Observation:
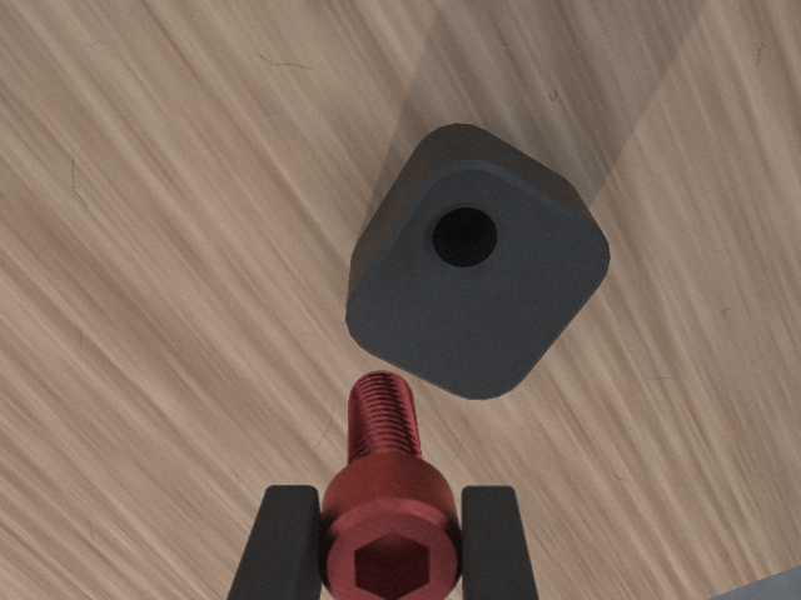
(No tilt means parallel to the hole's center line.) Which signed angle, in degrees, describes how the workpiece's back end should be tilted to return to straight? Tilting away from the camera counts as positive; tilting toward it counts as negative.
+9°
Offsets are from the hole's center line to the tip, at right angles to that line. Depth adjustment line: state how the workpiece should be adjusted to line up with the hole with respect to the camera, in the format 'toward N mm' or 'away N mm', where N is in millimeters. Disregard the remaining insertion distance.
toward 17.8 mm
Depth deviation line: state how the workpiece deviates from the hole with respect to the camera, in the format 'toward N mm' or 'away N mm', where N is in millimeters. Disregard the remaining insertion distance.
away 17.8 mm
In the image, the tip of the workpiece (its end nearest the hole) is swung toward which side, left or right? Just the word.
left
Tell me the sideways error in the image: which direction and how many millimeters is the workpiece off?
Left, 18.8 mm
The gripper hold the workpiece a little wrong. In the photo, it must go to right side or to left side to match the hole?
Right side
